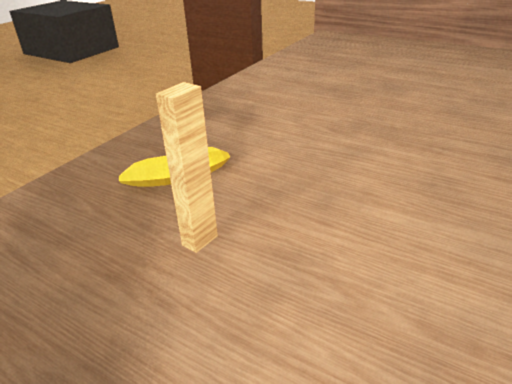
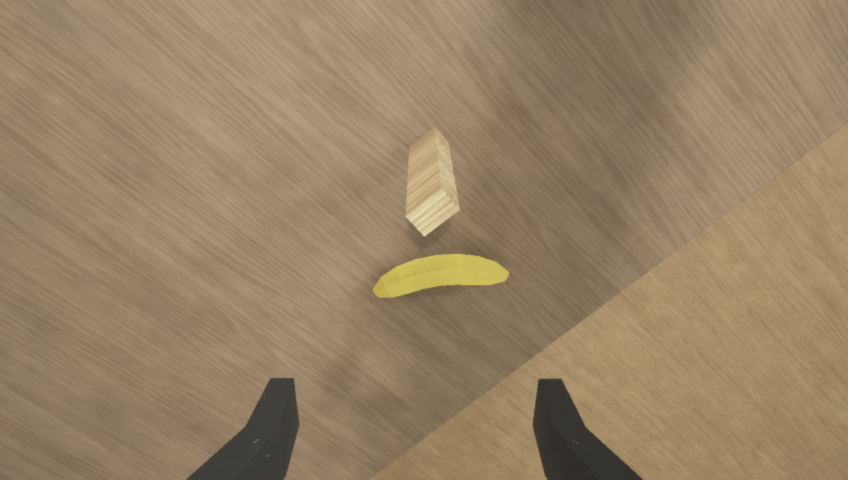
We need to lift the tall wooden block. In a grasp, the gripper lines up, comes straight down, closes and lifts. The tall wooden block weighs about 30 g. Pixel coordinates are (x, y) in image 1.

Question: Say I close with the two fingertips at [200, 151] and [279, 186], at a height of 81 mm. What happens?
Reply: A finger hits the tall wooden block on the way in.
